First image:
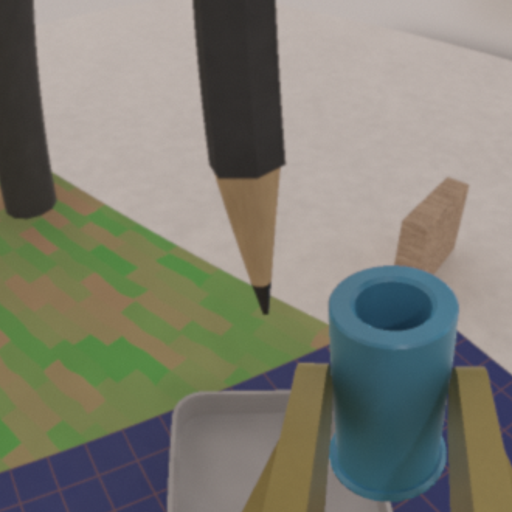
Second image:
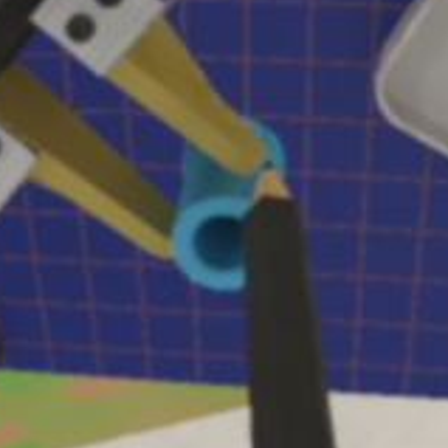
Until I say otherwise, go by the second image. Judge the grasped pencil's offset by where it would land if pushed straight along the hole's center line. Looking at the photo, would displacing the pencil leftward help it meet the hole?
Yes
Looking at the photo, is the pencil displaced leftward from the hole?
No
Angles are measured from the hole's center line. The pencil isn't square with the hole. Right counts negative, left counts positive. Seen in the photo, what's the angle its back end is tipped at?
-3.2°
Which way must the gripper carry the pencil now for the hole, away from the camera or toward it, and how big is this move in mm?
Away from the camera, 17.1 mm.
